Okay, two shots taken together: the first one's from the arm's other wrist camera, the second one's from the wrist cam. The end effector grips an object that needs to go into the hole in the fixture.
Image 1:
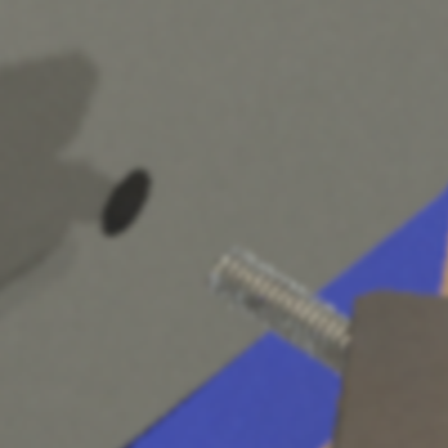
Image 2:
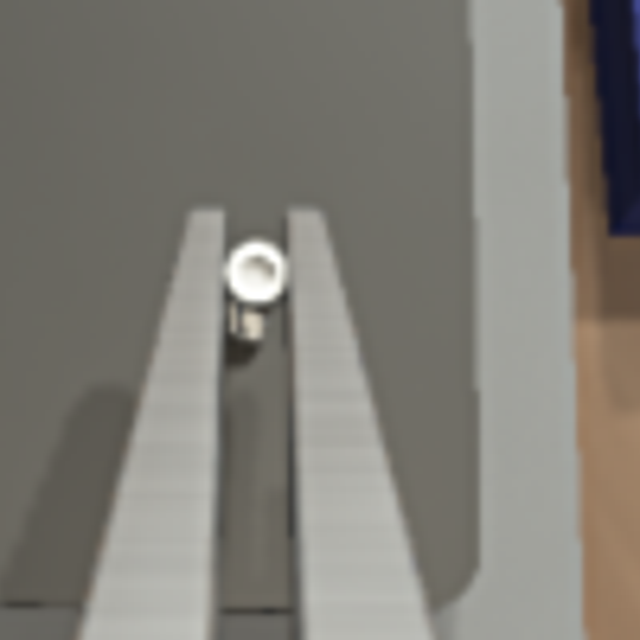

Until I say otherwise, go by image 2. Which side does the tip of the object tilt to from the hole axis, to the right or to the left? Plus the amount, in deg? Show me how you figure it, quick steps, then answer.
Tip at (248, 321)
10 mm back along its center line: (252, 298)
If it were straight, that would be at (247, 296)
The difference has a component of 4.7 px to the right
At about 13.38 px/mm, that's 4.7 / 13.38 = 0.4 mm
Its rear end leans asin(0.4 / 10) = 2° that way, so its tip points to the left
Final answer: Left, 2 deg

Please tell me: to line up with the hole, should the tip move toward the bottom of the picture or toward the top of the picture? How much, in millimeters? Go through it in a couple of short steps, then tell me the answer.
Tip at (248, 321), hole at (232, 343)
Gap along the axis ≈ 6.6 mm
Pushed straight in, it lands at (248, 336)
Its miss has a component of 7.1 px toward the top of the picture
Scale that way ≈ 11.93 px/mm
Offset = 7.1 / 11.93 = 0.6 mm
Final answer: Down, 0.6 mm

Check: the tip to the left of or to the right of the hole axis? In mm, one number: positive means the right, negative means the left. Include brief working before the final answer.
Tip at (248, 321), hole at (232, 343)
Gap along the axis ≈ 6.6 mm
Pushed straight in, it lands at (248, 336)
Its miss has a component of 16.0 px to the right
Scale that way ≈ 11.97 px/mm
Offset = 16.0 / 11.97 = 1.3 mm
Final answer: 1.3
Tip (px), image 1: (223, 270)
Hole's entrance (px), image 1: (126, 203)
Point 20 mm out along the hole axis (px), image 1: (417, 372)
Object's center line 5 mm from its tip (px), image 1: (294, 314)
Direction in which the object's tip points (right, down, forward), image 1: [-0.81, -0.46, 0.37]
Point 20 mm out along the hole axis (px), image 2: (229, 295)
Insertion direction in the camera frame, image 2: [0.00, 0.32, 0.95]
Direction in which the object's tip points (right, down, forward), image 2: [-0.04, 0.31, 0.95]
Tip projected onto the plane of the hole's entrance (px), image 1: (131, 216)
